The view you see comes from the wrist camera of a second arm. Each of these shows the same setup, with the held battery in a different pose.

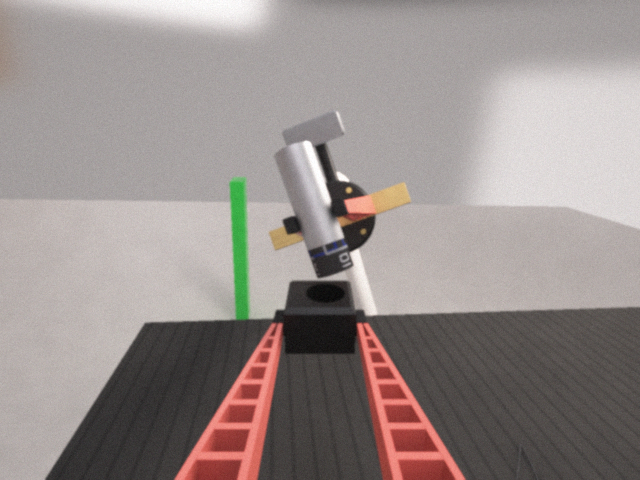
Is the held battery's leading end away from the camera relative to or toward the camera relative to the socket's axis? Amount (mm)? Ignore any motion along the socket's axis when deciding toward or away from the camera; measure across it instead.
0.0 mm
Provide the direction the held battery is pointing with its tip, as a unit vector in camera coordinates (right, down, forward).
[0.33, 0.94, 0.01]

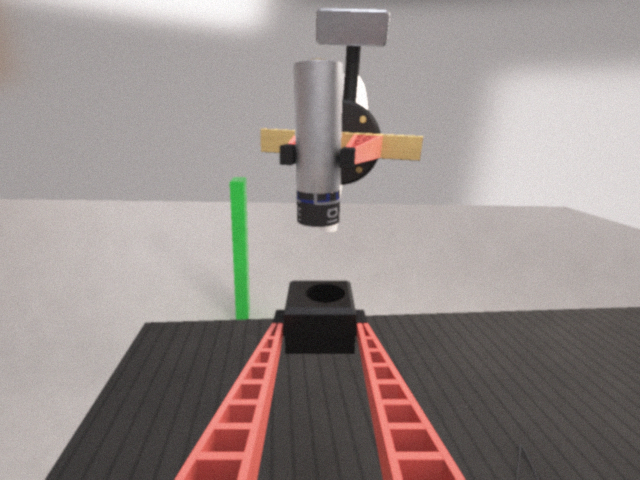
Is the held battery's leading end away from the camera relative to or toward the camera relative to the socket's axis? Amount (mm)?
Toward, 5.4 mm
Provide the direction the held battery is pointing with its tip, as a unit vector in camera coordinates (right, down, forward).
[0.00, 0.94, 0.34]

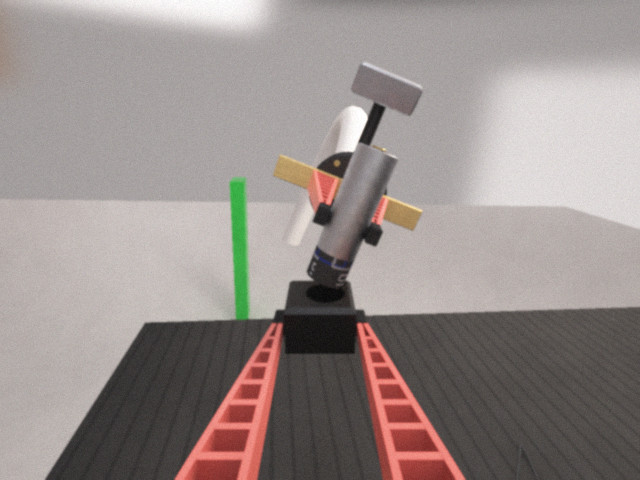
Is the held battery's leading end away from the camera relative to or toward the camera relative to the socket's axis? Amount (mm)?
Toward, 4.7 mm
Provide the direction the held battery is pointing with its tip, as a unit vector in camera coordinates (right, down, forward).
[-0.36, 0.89, 0.28]

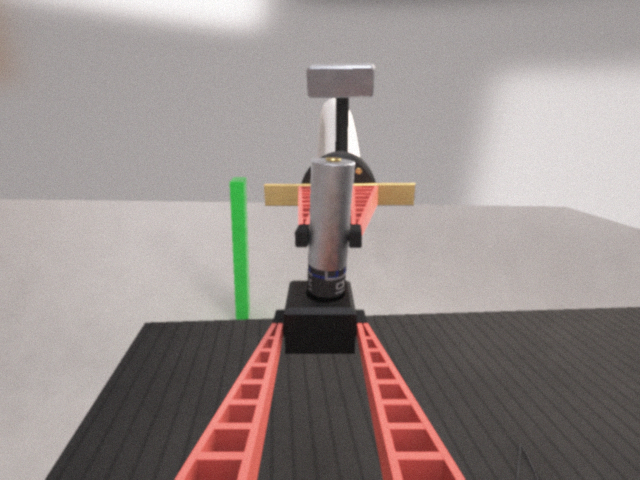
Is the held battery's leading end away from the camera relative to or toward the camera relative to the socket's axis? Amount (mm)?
Away, 2.1 mm
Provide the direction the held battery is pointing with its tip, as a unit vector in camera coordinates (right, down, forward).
[-0.04, 0.93, 0.38]

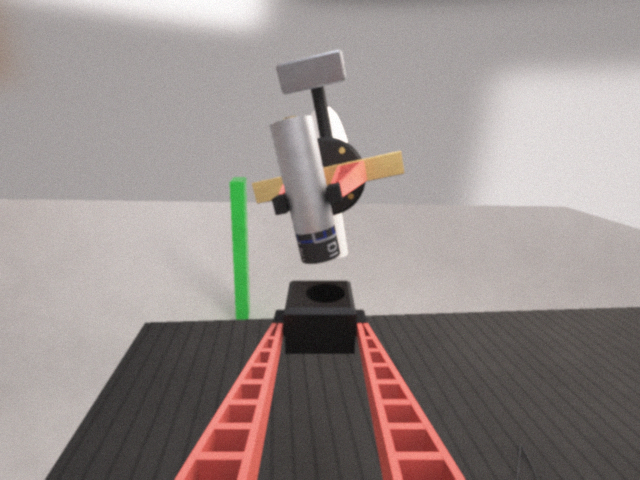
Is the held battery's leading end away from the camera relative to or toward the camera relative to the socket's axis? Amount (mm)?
Toward, 1.3 mm
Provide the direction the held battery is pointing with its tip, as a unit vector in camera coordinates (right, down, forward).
[0.21, 0.95, 0.24]

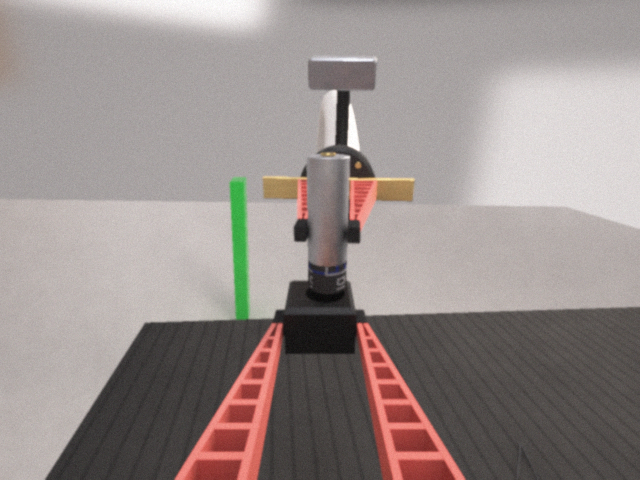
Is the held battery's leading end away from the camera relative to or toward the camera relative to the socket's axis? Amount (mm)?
Away, 1.7 mm
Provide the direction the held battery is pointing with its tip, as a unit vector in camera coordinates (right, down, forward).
[0.00, 0.94, 0.34]

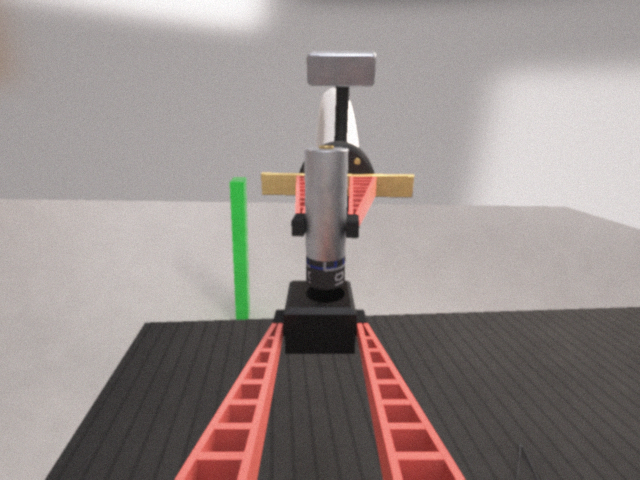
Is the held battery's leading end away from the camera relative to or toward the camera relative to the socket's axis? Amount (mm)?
0.0 mm
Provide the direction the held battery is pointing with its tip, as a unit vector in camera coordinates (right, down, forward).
[0.00, 0.94, 0.34]

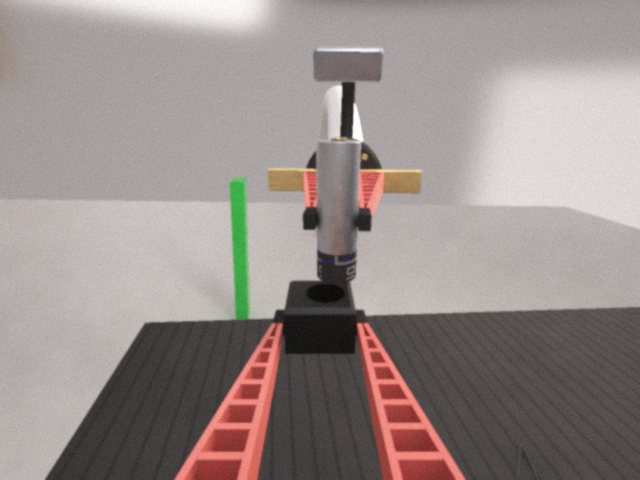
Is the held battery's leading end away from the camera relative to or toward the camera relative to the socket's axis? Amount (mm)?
Toward, 0.2 mm
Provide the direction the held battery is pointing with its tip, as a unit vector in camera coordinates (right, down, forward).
[0.00, 0.94, 0.34]
